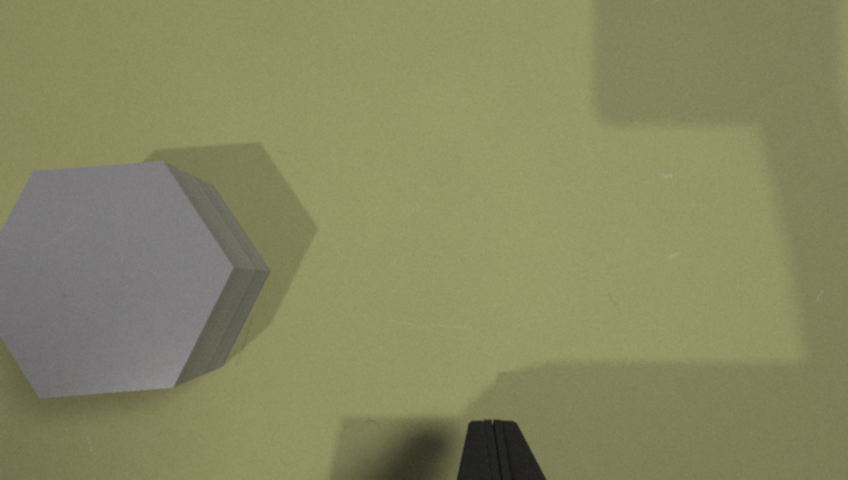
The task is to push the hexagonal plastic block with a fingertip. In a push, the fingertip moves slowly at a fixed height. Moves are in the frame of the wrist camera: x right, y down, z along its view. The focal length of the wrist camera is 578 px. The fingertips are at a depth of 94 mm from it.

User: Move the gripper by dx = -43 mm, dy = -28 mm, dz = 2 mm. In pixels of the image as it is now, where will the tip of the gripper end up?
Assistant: (227, 253)

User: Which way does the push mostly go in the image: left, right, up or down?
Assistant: left

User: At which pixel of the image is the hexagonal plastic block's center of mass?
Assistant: (137, 278)

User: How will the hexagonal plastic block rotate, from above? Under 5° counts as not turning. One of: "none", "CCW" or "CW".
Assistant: CCW
